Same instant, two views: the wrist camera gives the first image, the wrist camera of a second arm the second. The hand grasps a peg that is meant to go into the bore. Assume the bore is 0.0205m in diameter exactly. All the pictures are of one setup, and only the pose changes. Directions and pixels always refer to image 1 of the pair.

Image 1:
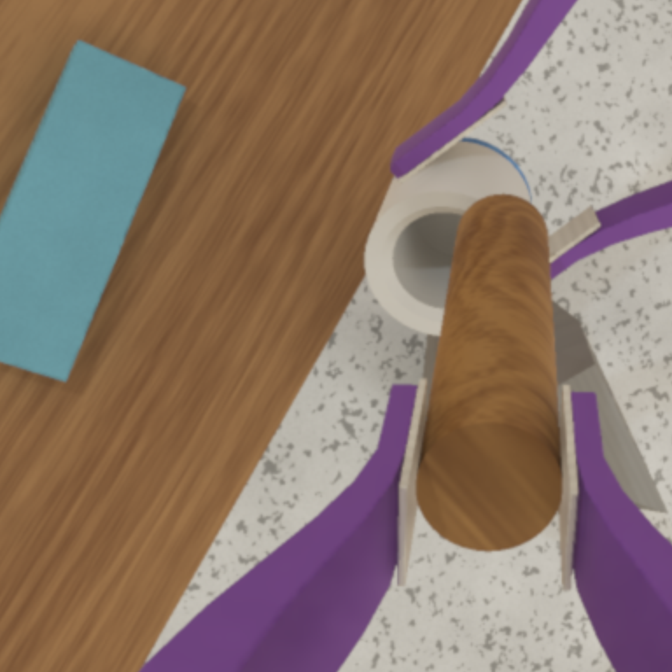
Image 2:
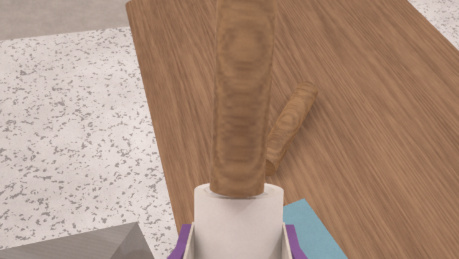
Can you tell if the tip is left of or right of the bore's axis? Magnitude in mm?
9.4 mm right
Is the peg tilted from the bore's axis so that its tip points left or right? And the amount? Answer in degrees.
2 degrees left
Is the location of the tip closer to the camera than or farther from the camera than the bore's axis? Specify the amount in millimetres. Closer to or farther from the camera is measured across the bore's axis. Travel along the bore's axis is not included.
9.6 mm closer
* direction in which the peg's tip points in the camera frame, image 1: [-0.06, -0.33, 0.94]

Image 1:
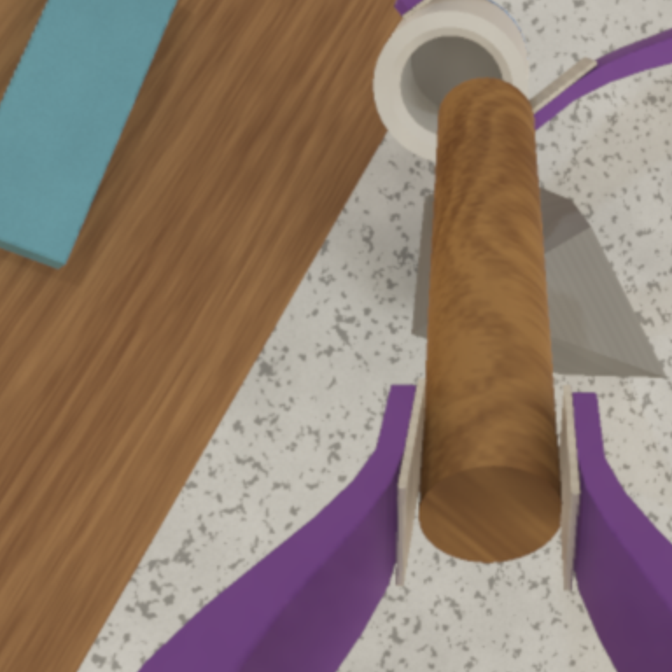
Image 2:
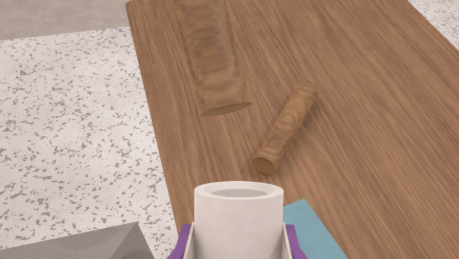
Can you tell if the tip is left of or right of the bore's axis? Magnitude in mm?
7.6 mm right
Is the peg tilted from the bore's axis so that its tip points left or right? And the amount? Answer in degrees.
1 degree left
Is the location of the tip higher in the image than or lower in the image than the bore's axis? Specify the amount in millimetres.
0.2 mm lower
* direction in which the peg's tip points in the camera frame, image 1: [-0.09, -0.60, 0.79]

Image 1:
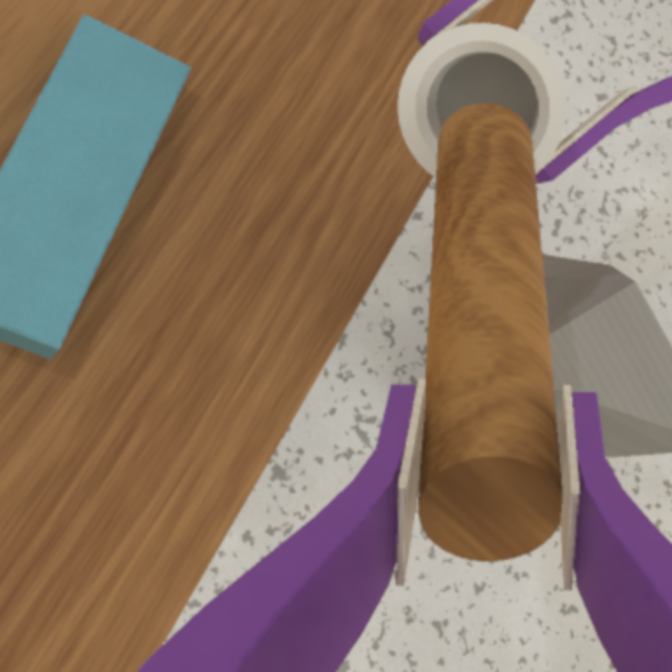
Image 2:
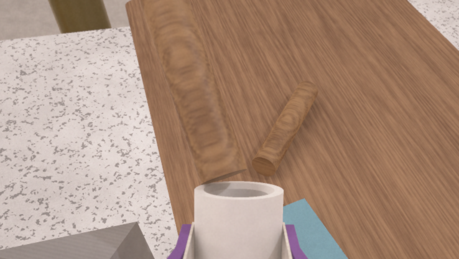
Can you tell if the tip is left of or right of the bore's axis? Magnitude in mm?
0.5 mm right
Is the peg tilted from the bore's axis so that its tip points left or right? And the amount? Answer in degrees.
2 degrees left
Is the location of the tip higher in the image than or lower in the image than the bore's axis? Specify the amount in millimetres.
6.5 mm lower
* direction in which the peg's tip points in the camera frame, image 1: [-0.09, -0.55, 0.83]
